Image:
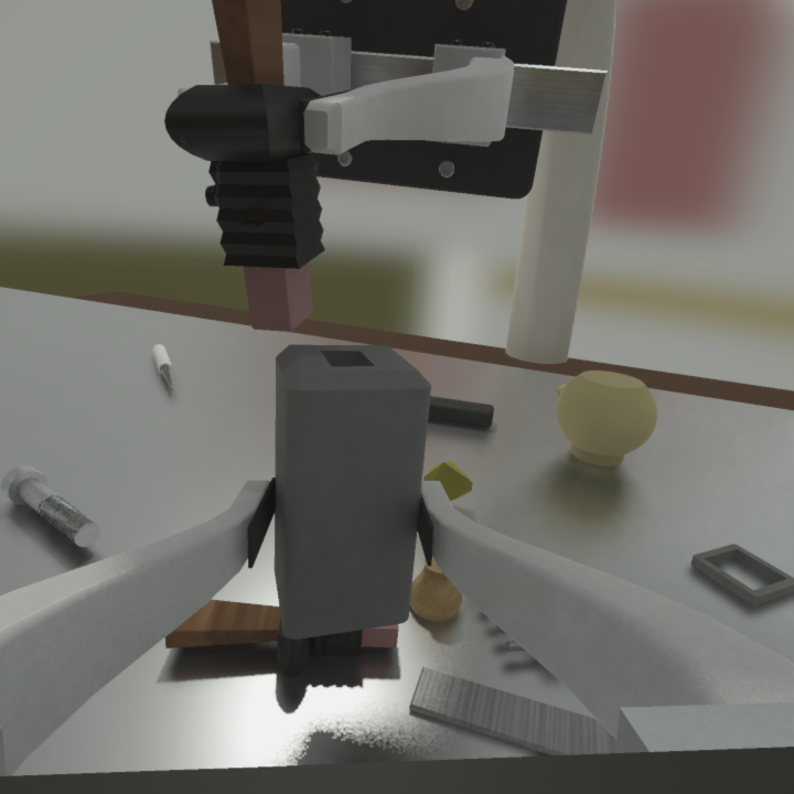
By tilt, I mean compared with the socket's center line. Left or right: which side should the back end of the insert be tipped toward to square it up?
Right
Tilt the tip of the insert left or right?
Left
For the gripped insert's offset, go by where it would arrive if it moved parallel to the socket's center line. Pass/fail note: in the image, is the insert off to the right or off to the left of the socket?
Off to the left
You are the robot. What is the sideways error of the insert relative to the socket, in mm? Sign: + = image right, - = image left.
-11.6 mm
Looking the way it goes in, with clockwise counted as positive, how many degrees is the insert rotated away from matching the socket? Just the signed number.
+28
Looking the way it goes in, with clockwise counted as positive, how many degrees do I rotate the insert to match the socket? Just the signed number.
-28
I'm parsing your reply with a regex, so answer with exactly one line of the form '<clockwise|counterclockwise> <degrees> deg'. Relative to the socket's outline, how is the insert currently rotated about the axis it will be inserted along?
clockwise 28 deg
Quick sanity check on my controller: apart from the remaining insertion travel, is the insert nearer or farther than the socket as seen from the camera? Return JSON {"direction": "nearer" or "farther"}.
{"direction": "farther"}
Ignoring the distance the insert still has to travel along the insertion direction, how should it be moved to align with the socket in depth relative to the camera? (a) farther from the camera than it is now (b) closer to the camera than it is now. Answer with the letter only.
b
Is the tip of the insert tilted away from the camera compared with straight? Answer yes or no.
yes
